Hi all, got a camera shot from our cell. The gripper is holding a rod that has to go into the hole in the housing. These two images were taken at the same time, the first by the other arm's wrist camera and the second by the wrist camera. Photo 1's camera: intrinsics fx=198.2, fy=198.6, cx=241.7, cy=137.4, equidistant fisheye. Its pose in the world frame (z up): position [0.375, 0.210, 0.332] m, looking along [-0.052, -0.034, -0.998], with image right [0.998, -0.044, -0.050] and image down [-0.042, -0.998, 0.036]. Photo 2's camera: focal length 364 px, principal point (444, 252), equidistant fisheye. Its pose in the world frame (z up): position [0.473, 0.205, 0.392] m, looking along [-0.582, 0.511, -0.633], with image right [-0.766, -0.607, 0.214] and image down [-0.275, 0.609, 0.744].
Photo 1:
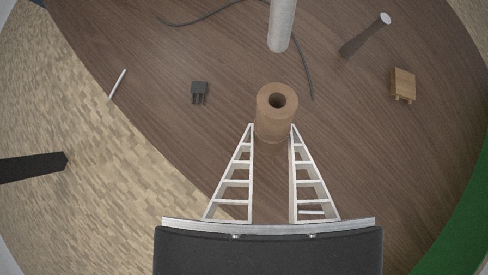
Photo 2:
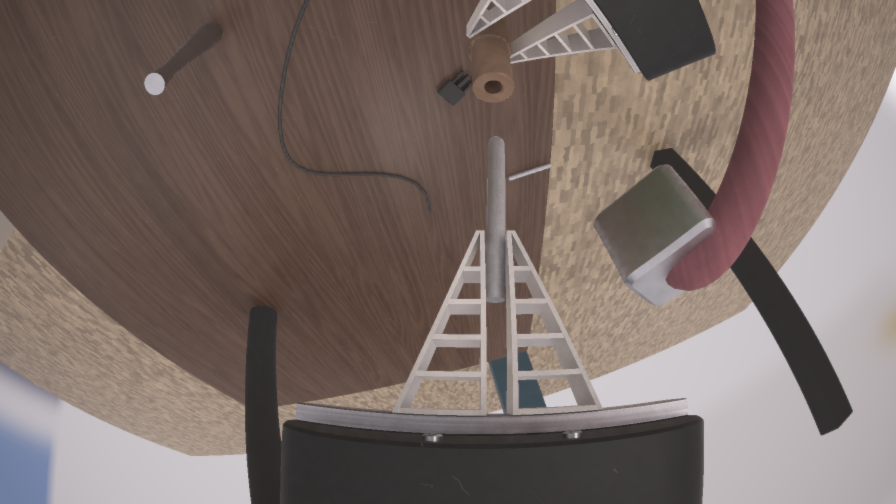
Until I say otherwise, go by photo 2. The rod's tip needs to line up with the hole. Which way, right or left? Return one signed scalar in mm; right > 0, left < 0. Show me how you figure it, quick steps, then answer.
Tip at (496, 138), hole at (493, 88)
Gap along the axis ≈ 28.0 mm
Pushed straight in, it lands at (492, 94)
Its miss has a component of 1.6 px left
Scale that way ≈ 2.17 px/mm
Offset = 1.6 / 2.17 = 0.7 mm
=> 0.7
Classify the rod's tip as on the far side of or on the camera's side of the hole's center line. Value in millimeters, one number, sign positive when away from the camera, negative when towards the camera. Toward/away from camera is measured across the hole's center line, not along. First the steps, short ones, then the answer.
Photo 2: tip at (496, 138), hole at (493, 88)
Photo 1: tip at (276, 50), hole at (277, 99)
Let g be the gap along the axis, d the offset away from photo 2's camera, and s the offset to the right in photo 2
s ≈ -0.7 mm
In photo 2 it looks 21.1 mm out along the axis: 0.65 g + 0.76 d = 21.1
In photo 1 it looks -3.0 mm across the axis (right is positive): -0.9 d - 0.43 s = -3.0
Solving: g = 28.2 mm, d = 3.7 mm
=> 3.7
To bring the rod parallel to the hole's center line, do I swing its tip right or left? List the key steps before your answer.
Tip at (496, 138)
50 mm back along its center line: (495, 247)
If it were straight, that would be at (502, 247)
The difference has a component of 6.8 px left
At about 2.87 px/mm, that's 6.8 / 2.87 = 2.4 mm
Its rear end leans asin(2.4 / 50) = 3° that way, so its tip points right
=> left
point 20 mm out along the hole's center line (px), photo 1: (282, 71)
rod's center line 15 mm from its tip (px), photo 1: (282, 13)
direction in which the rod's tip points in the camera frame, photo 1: [0.03, 0.37, 0.93]
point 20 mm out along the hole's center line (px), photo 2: (496, 118)
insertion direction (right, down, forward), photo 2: [0.03, -0.92, 0.40]
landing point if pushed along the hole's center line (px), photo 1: (271, 93)
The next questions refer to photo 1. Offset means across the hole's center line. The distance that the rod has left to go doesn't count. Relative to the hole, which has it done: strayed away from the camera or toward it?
away
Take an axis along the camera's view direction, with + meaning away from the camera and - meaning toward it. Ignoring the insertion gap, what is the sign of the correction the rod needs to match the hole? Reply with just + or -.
-
